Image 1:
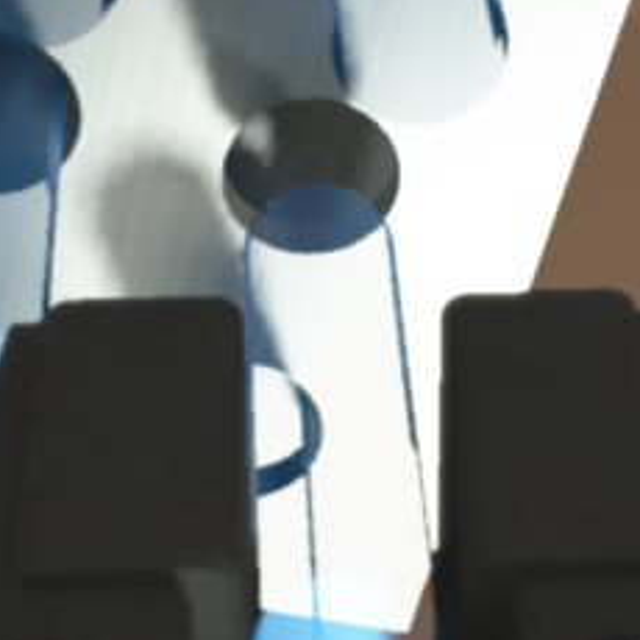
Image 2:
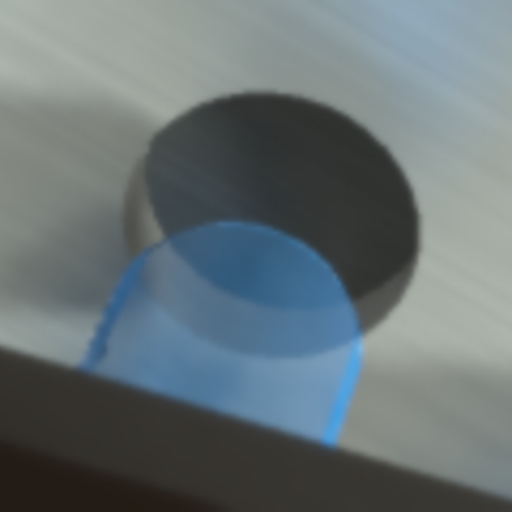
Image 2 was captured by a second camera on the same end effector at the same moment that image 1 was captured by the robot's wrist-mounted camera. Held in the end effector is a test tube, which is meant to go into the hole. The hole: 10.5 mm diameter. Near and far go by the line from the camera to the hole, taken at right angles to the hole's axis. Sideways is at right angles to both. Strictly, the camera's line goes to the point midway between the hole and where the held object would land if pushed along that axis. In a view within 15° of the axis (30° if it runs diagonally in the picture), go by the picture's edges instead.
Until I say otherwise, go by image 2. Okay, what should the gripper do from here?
It's lined up and straight, so slide it straight in.
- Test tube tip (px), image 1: [318, 244]
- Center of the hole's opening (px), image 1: [311, 178]
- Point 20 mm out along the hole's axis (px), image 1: [326, 379]
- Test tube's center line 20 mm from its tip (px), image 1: [335, 461]
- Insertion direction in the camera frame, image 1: [-0.07, -0.61, 0.79]
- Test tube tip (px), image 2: [239, 325]
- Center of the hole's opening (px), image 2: [271, 226]
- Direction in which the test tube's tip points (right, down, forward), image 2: [0.03, -0.31, 0.95]
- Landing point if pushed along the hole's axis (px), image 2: [279, 225]
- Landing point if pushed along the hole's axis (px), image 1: [314, 181]

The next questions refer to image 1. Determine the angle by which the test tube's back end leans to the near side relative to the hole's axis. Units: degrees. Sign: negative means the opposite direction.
0

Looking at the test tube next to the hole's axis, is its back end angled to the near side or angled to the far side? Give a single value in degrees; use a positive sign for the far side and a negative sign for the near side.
0
